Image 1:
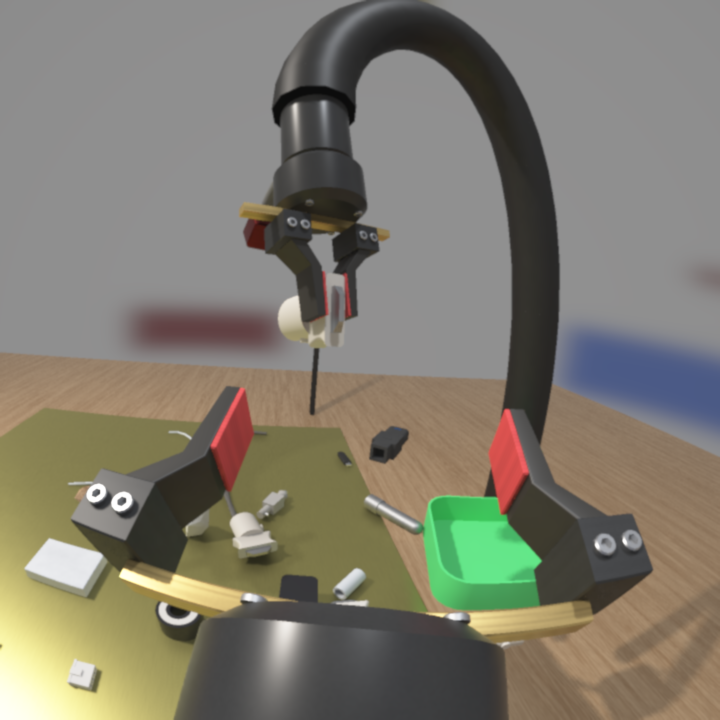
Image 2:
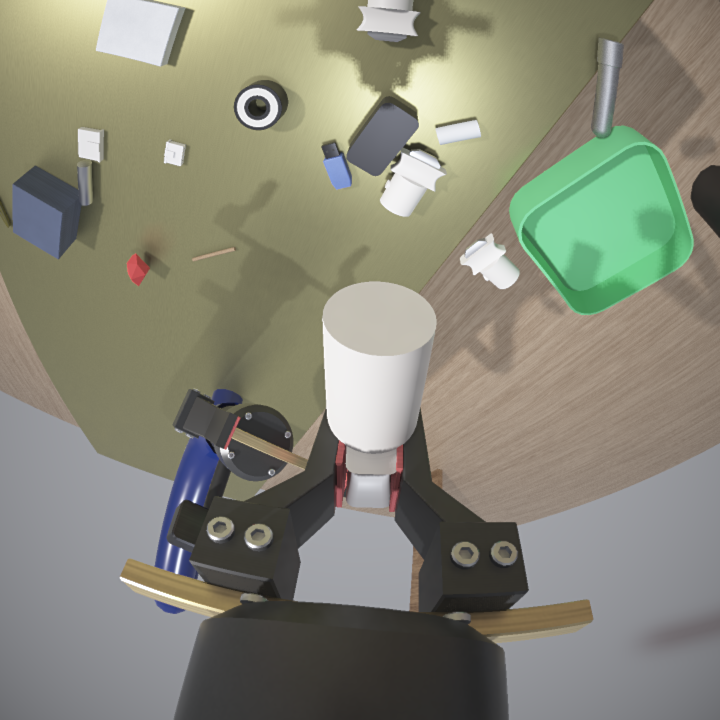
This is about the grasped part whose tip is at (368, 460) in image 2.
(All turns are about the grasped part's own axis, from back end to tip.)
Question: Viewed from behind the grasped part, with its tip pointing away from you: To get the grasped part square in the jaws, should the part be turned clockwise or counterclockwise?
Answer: Clockwise
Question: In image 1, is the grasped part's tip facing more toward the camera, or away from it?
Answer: Toward
